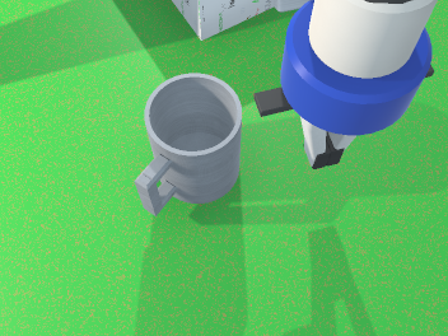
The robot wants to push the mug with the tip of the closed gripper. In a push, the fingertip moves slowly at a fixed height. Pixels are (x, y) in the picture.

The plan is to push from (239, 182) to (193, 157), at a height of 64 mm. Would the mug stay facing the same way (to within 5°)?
No
